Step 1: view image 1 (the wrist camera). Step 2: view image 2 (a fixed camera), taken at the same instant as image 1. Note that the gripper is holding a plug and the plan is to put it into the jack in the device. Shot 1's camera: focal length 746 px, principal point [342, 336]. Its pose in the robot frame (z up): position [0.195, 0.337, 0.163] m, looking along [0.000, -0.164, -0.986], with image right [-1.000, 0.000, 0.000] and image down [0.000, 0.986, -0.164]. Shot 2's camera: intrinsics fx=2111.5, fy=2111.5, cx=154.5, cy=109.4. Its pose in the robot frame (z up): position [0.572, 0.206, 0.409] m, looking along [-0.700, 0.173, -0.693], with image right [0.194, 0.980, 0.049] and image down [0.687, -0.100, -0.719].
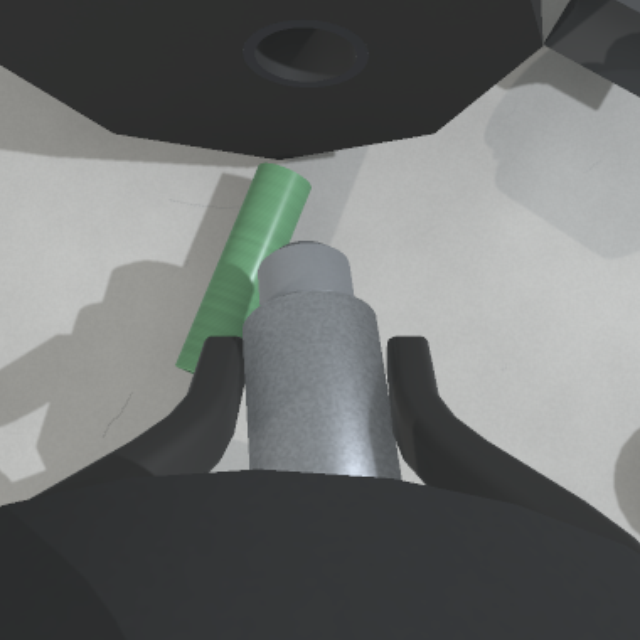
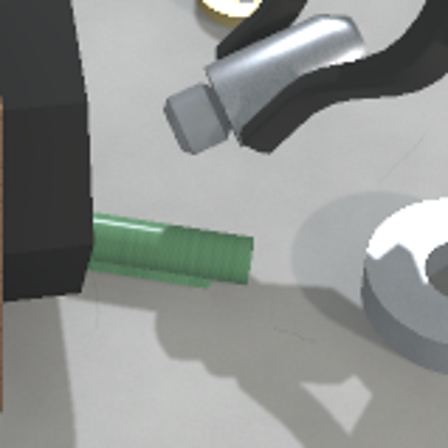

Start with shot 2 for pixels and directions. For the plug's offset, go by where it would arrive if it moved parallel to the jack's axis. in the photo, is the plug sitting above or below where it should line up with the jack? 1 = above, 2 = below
2
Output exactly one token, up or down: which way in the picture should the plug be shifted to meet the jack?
up
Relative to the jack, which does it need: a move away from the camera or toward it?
toward
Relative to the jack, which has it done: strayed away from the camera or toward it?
away
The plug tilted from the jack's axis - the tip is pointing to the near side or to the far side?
Far side
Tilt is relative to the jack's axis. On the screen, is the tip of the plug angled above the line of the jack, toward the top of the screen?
No
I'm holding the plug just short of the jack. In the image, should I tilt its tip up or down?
Up
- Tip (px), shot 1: [302, 260]
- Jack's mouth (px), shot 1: [305, 56]
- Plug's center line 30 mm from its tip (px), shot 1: [319, 415]
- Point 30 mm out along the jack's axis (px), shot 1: [304, 234]
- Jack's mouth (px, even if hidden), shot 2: [56, 93]
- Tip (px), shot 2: [172, 130]
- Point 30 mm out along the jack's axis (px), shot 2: [175, 81]
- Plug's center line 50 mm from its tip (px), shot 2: [351, 47]
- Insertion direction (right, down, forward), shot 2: [-0.98, 0.10, -0.17]
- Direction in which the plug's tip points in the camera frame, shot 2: [-0.91, 0.42, 0.00]
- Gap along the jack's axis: 29.8 mm
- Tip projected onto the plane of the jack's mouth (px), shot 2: [55, 142]
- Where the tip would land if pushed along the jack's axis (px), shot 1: [304, 102]
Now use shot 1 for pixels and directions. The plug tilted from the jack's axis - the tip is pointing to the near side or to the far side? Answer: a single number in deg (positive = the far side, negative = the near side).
21
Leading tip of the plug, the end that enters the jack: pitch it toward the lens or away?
Toward the lens
